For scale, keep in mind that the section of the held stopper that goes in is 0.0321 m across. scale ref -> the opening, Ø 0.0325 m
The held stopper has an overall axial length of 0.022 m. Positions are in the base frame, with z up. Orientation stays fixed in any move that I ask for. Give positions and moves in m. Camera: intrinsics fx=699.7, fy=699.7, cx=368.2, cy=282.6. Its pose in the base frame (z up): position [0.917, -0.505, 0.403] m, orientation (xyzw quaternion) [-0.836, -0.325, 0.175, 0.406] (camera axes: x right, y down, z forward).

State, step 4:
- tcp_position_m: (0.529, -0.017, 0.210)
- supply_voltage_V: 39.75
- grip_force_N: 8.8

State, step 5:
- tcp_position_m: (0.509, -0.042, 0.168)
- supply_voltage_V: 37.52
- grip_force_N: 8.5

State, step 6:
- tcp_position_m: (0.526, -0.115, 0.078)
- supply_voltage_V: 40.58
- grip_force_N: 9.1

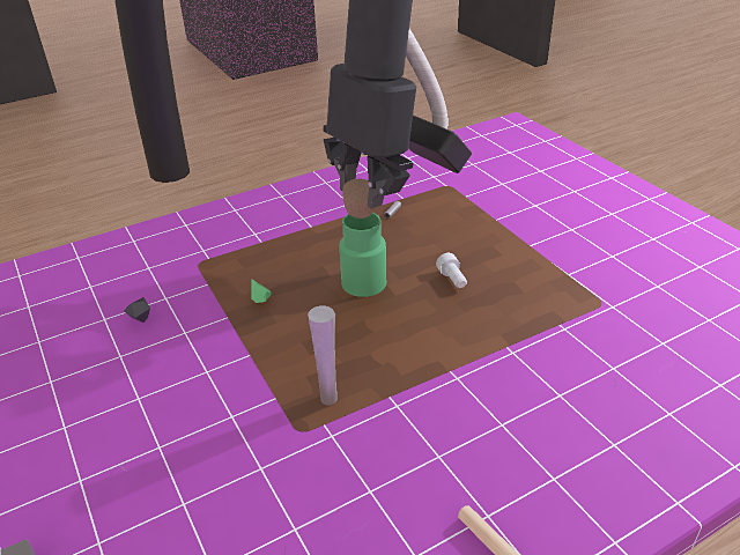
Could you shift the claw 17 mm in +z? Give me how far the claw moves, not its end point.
(0.000, 0.000, 0.017)
